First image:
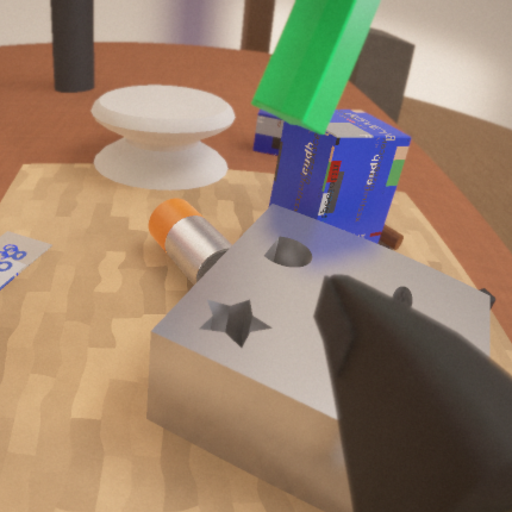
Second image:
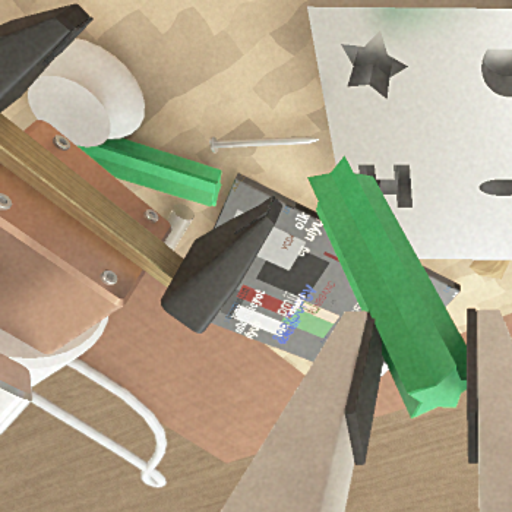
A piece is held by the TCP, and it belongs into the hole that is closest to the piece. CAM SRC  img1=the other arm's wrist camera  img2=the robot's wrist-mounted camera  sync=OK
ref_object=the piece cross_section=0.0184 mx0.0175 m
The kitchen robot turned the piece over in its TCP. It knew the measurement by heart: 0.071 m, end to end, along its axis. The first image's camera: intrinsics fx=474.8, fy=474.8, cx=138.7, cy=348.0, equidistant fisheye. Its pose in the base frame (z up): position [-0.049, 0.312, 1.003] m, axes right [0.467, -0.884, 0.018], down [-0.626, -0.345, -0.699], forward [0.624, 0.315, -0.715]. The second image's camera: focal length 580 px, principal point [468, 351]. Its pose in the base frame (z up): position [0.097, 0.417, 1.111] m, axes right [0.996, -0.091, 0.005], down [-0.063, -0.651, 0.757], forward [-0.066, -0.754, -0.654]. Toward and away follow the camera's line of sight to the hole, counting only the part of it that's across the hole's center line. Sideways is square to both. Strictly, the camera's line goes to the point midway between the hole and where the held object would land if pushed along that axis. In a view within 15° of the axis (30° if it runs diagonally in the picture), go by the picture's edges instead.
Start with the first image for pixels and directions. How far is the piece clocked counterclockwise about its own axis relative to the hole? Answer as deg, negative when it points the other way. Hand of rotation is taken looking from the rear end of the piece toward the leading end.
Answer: 1.3

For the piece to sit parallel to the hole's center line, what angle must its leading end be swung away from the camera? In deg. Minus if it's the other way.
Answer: 22.1

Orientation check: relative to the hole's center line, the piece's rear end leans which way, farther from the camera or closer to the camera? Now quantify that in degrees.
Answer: 22.1 degrees farther

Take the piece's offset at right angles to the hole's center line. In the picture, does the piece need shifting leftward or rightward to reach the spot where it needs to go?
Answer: It needs shifting leftward.

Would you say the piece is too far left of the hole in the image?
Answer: No

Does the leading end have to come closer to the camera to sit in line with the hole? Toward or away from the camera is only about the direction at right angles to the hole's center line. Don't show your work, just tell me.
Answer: no

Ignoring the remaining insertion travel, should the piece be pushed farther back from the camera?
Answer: Yes.

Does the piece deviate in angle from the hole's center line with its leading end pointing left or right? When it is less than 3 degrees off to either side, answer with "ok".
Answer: left

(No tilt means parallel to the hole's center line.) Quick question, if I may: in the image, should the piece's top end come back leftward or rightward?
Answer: It should come back 14.0° leftward.
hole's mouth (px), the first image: [234, 320]
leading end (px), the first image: [284, 117]
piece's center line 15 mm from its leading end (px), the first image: [309, 59]
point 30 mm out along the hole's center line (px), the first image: [250, 236]
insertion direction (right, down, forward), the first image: [-0.02, 0.70, 0.71]
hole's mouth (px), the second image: [372, 66]
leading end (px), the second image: [339, 185]
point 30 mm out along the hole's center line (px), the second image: [362, 108]
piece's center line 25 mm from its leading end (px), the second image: [370, 247]
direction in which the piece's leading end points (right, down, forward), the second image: [-0.42, -0.76, 0.49]
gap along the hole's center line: 65 mm
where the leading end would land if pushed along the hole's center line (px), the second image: [365, 78]
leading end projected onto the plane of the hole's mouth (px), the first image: [242, 330]

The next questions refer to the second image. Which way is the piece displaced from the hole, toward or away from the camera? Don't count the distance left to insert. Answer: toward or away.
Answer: away
